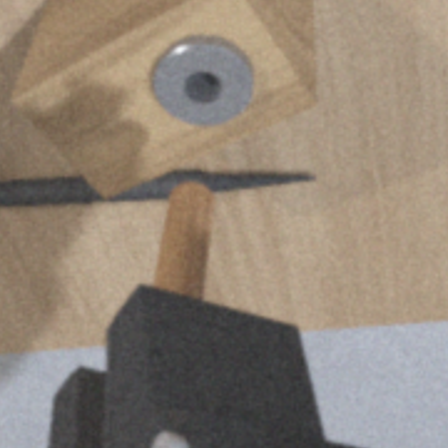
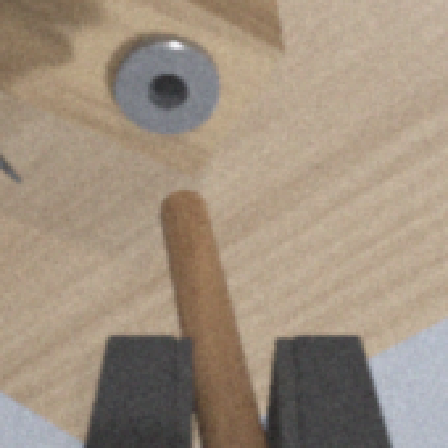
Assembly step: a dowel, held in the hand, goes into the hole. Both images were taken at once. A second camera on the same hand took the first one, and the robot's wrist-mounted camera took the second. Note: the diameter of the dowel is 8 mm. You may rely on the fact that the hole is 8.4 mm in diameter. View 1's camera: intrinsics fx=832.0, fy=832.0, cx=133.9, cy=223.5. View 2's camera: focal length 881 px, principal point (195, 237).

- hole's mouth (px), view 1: (202, 87)
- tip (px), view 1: (192, 201)
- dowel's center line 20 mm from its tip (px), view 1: (180, 274)
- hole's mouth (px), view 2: (167, 92)
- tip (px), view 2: (183, 209)
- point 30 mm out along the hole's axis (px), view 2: (163, 183)
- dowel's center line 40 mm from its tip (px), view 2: (220, 384)
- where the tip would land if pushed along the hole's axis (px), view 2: (185, 88)
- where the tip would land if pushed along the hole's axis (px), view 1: (207, 74)
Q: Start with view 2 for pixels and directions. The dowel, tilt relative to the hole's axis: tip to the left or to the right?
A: left
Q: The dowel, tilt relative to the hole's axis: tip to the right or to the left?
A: left
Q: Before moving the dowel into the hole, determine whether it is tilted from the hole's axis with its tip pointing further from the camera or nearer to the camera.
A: further
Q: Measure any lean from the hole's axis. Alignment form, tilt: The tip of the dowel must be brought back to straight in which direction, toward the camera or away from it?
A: The tip must be brought back 5° toward the camera.
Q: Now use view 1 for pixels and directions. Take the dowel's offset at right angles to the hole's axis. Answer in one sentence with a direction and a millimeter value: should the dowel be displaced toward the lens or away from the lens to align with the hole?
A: It should be displaced 3.5 mm away from the lens.
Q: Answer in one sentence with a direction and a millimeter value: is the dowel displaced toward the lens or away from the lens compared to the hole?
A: It is displaced 3.5 mm toward the lens.
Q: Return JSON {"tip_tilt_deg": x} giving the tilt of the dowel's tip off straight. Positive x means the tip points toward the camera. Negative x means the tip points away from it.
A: {"tip_tilt_deg": -9}
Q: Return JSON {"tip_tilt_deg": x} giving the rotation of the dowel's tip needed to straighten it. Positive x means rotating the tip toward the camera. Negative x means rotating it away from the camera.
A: {"tip_tilt_deg": 9}
